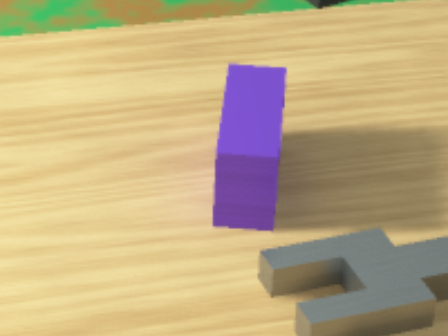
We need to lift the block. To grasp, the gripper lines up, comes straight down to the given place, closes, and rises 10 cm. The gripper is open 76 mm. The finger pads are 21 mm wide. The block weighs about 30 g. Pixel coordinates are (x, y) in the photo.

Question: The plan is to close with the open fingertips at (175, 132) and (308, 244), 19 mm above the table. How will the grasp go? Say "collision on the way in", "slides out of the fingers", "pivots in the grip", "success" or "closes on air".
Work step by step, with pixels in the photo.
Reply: Way in: clear.
The fingers overlap it by 10 mm from their tips.
They meet a corner or a slope.
That's too steep for friction to hold.
Answer: slides out of the fingers
